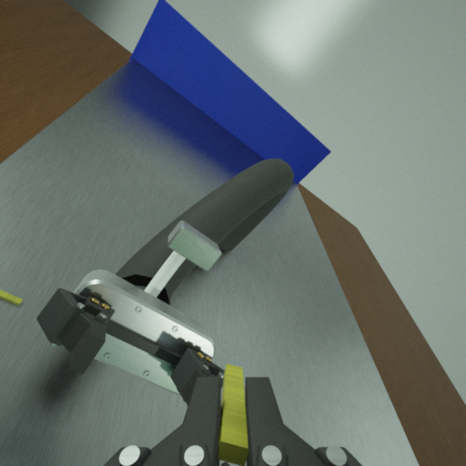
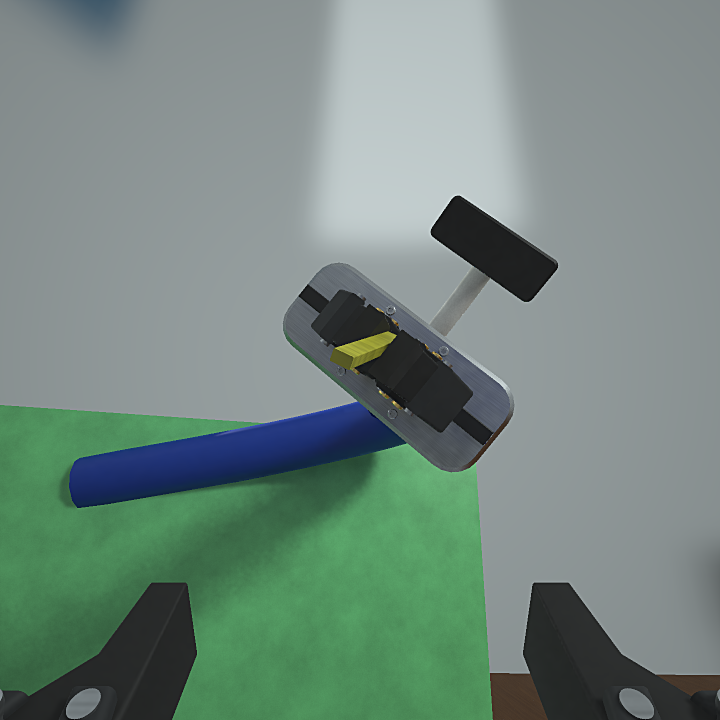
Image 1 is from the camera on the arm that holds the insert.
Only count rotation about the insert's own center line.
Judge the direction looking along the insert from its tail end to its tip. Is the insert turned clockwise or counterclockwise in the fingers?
clockwise
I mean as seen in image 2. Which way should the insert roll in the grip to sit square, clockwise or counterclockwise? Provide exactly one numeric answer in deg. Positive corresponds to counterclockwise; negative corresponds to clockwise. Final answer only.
-14
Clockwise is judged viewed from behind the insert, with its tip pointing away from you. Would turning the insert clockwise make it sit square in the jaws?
no
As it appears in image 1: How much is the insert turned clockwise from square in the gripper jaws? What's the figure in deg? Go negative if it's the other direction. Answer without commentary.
14
